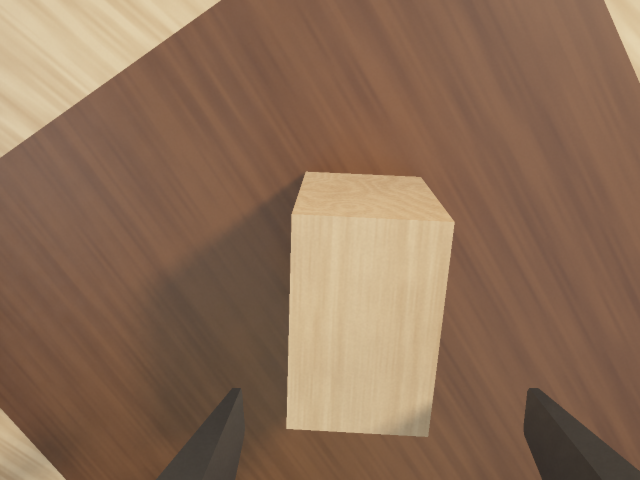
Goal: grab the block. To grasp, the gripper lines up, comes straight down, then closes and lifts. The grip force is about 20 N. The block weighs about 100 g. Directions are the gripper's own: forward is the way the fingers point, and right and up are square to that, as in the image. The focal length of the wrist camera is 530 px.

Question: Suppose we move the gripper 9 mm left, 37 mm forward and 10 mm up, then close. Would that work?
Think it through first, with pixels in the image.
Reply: Open fingertips: [234, 313] and [461, 311]
Their height above the table: 40 mm
Way in: clear.
The fingers overlap it by 21 mm from their tips.
Width at the pads: 43 mm
Once gripped, the pads press on it head-on.
Weight: about 100 g
Center of mass: [360, 290], 4 mm horizontally from the middle of where it's gripped
The pads can hold that.
Answer: Yes.
